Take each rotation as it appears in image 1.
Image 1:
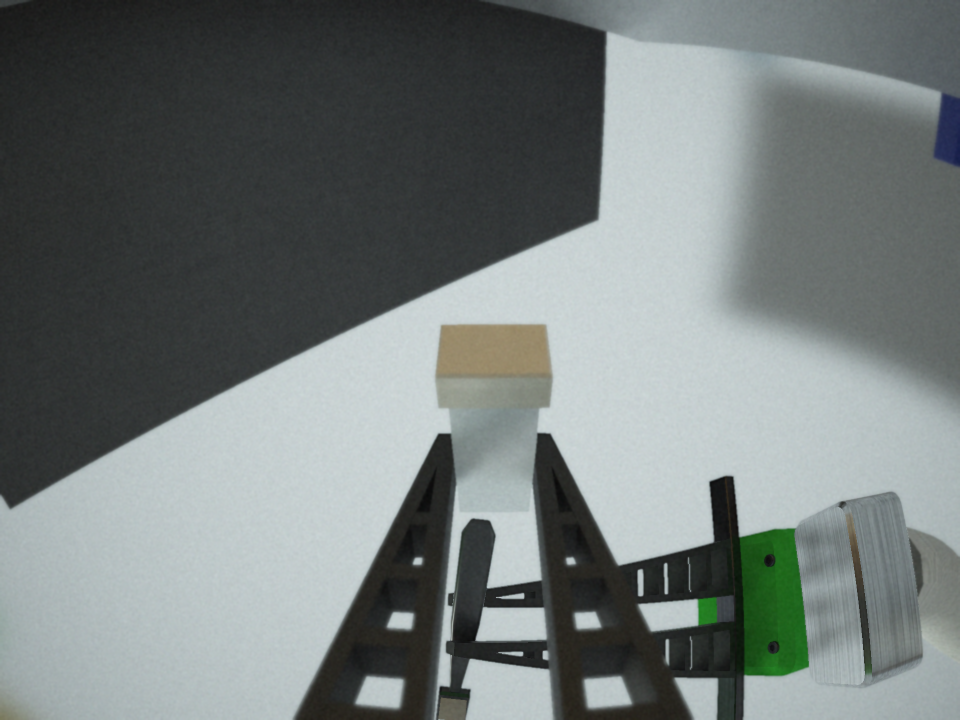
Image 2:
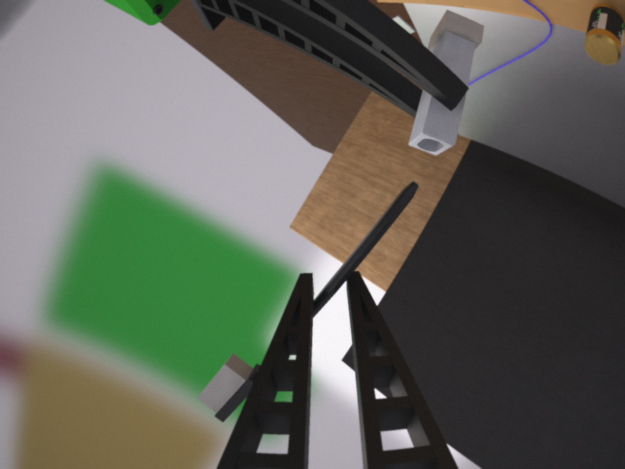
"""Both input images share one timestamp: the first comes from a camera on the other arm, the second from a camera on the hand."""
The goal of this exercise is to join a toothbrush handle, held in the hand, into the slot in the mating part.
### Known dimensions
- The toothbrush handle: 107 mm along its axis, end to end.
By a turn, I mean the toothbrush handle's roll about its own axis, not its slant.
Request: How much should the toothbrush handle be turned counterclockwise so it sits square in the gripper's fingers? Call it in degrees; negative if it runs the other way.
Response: 6
